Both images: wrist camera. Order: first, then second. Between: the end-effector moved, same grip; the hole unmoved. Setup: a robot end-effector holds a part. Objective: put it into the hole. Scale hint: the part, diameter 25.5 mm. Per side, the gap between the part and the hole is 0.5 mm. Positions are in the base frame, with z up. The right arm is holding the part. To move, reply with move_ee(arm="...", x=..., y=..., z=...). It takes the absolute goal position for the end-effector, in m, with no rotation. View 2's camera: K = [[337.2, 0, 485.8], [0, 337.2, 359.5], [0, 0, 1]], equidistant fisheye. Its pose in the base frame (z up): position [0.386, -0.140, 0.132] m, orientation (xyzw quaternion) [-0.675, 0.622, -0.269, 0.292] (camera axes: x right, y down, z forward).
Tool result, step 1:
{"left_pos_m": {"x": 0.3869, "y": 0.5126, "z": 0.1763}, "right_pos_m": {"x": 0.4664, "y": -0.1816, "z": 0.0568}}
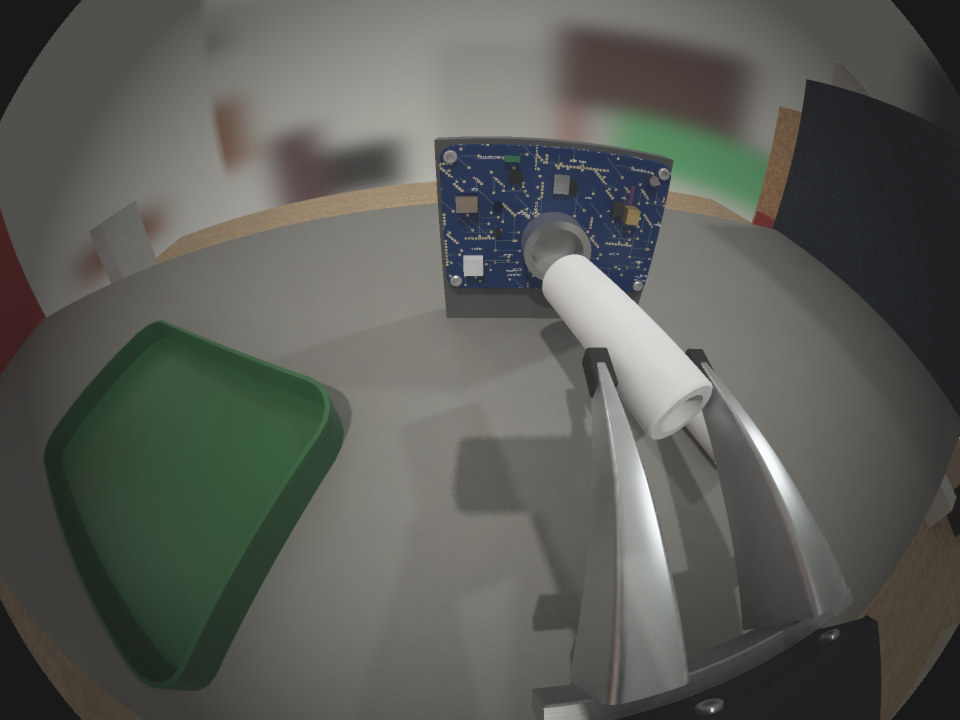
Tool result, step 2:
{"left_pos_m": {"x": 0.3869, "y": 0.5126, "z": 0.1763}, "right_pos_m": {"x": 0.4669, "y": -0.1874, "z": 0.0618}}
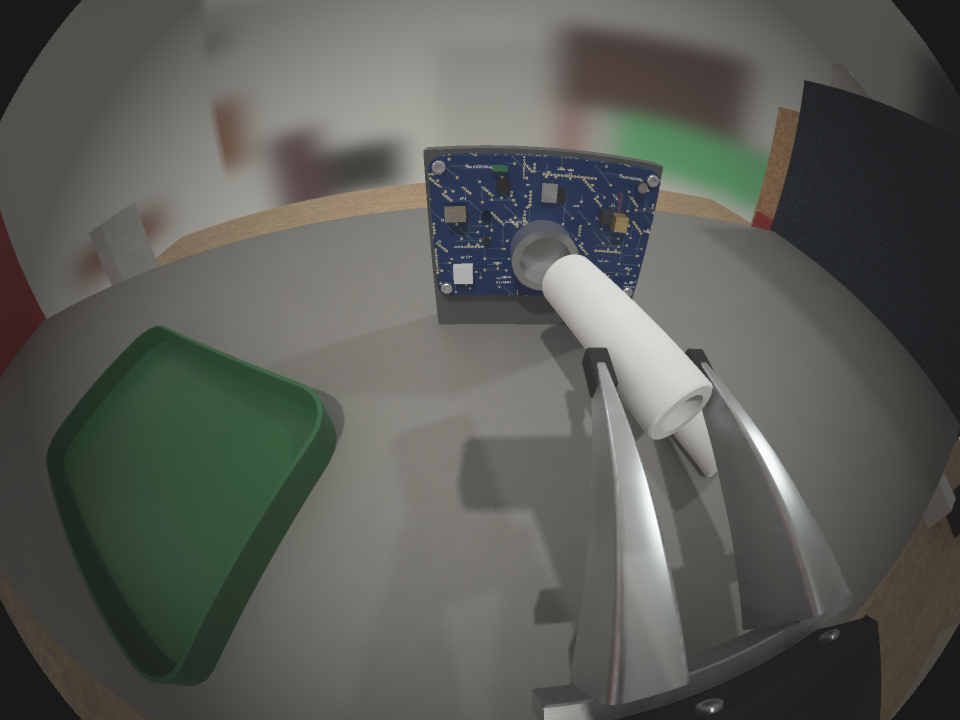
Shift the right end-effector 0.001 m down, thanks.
move_ee(arm="right", x=0.4669, y=-0.1874, z=0.0608)
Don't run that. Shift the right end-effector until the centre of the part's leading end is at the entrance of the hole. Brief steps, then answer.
Now at {"x": 0.4669, "y": -0.1874, "z": 0.0618}
Move by {"x": 0.0267, "y": 0.0077, "z": -0.0048}
x: 0.4669 + 0.0267 = 0.4936
y: -0.1874 + 0.0077 = -0.1797
z: 0.0618 - 0.0048 = 0.0570
So: move_ee(arm="right", x=0.4936, y=-0.1797, z=0.0570)
